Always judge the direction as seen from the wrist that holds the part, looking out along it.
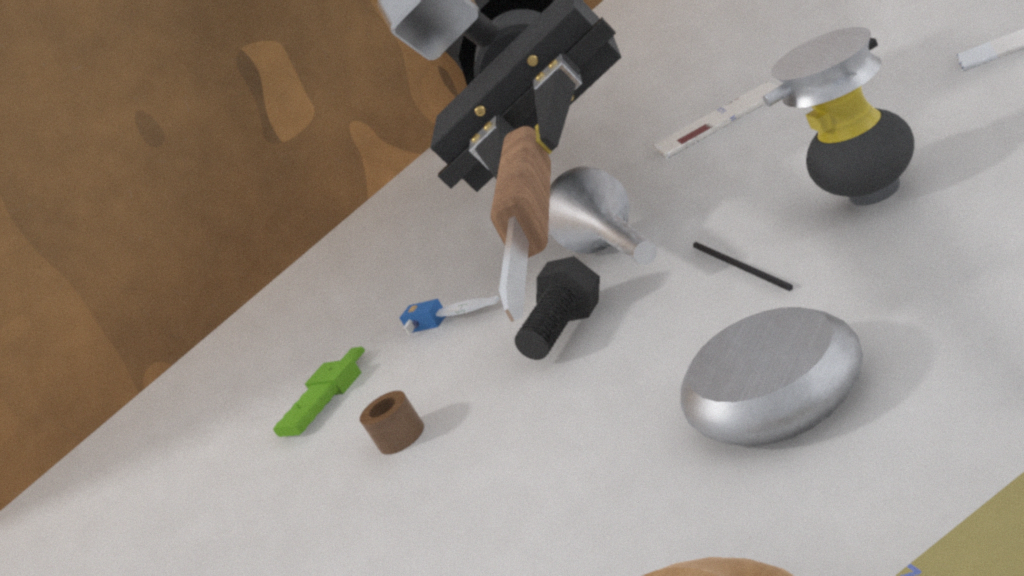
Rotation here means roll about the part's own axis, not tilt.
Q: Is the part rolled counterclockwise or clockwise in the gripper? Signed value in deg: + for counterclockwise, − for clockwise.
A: 17.3
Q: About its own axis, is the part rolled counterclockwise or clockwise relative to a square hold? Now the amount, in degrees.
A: counterclockwise, 17.3 deg
